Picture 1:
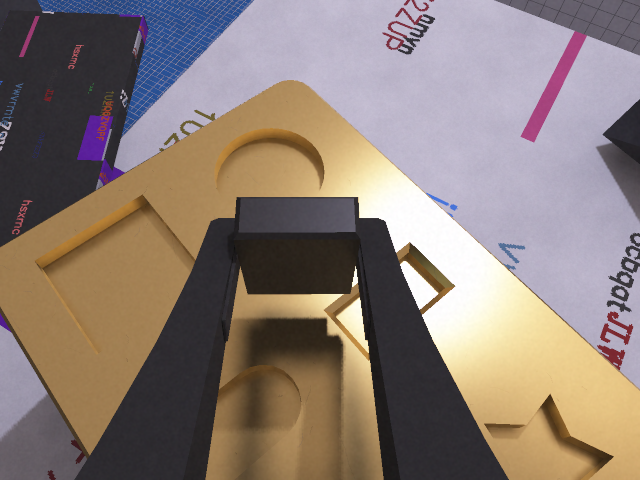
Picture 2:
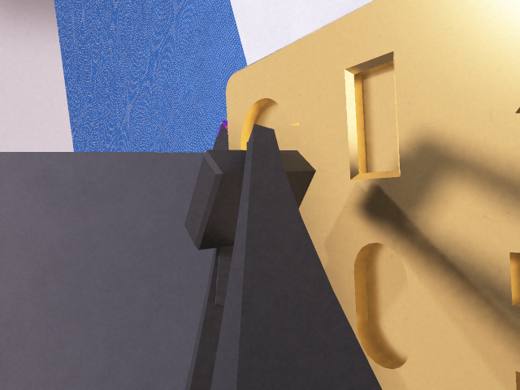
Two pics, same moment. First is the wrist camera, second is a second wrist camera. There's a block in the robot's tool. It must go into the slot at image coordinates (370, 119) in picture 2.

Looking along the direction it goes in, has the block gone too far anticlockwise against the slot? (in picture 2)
No
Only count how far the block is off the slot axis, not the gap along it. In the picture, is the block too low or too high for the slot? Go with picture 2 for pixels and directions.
It's too low in the picture.
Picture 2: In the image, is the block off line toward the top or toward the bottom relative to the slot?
Toward the bottom
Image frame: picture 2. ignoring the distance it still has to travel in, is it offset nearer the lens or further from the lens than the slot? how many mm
further from the lens, 11.1 mm
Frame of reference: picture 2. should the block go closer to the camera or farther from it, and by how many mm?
closer to the camera, 11.1 mm
